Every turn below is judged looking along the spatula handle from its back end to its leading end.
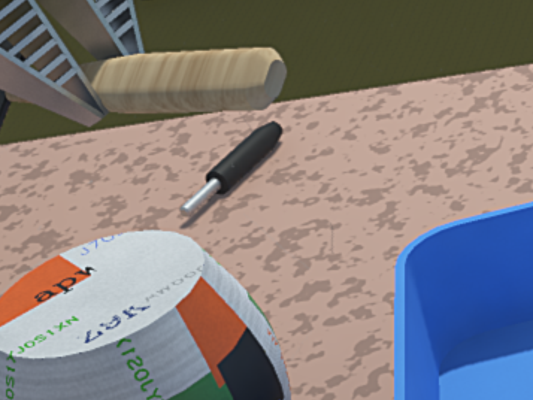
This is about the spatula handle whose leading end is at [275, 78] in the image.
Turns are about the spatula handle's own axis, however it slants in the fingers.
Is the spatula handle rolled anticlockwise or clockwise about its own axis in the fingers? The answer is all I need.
Clockwise
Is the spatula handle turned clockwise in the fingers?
Yes
